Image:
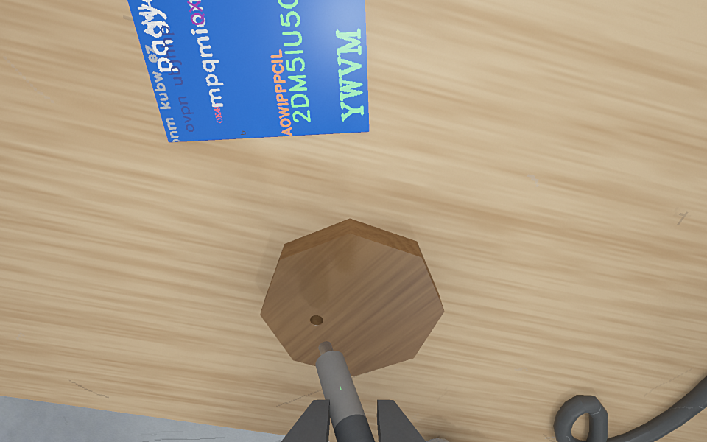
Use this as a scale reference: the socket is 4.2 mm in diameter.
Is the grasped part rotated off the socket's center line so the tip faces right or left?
Left

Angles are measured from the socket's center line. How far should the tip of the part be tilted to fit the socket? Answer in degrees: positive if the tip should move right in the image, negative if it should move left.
+17°

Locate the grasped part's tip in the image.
(324, 345)

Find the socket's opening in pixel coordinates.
(316, 320)

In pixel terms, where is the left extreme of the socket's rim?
(310, 320)

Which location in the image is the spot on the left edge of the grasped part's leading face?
(318, 346)

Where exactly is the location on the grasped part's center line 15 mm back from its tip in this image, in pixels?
(338, 388)

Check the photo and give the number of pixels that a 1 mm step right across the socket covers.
3.1

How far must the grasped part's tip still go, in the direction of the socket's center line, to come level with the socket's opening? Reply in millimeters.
10.5 mm

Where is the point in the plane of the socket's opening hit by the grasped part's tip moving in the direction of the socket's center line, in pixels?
(326, 320)

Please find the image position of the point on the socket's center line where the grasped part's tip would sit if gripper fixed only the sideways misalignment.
(313, 345)
